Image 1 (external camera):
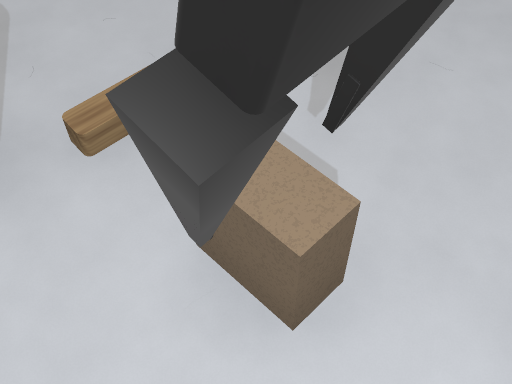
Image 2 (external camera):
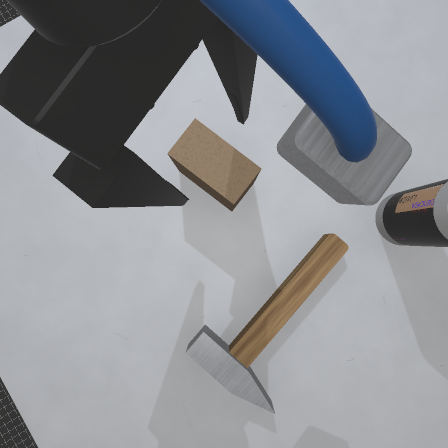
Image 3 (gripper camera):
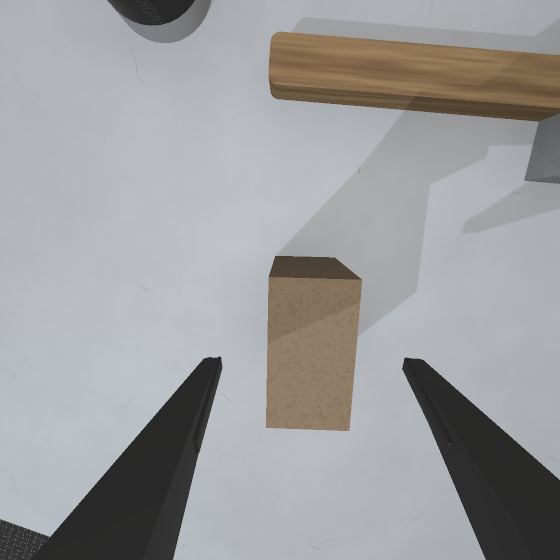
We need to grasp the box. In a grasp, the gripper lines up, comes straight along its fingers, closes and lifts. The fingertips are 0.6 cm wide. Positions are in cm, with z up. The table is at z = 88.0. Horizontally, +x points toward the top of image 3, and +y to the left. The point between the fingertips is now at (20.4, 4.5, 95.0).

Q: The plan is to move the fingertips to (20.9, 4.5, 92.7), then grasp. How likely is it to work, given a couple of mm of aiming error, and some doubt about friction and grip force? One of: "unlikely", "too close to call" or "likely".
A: likely

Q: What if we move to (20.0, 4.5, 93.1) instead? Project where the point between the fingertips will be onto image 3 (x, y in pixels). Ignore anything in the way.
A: (308, 350)

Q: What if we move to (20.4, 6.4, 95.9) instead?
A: (263, 373)

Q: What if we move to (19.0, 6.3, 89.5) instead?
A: (273, 339)

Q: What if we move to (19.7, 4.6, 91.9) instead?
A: (305, 346)
